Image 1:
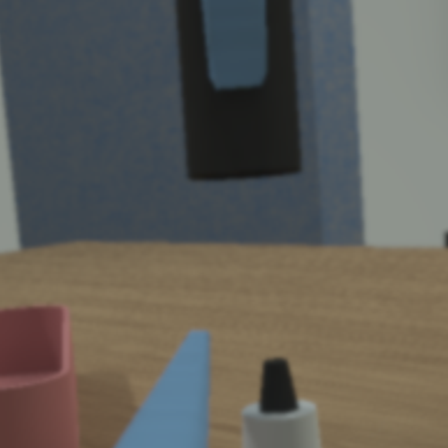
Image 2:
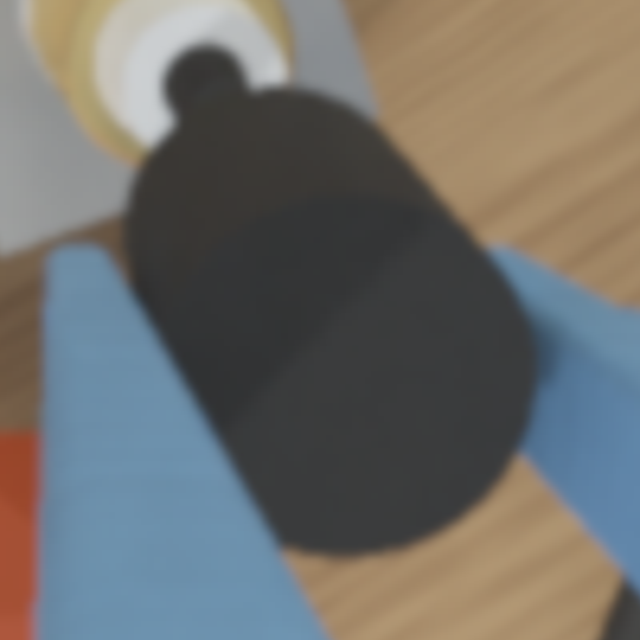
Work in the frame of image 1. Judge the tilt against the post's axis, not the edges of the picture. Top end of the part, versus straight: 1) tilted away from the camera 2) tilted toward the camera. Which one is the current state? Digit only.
1

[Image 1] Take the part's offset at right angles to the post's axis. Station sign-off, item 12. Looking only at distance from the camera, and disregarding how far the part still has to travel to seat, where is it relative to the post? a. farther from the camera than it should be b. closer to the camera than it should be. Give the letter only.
a

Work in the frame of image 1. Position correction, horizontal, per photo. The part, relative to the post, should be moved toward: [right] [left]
Right

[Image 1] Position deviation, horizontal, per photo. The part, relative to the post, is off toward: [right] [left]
Left

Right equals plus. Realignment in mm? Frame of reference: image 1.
2.5 mm
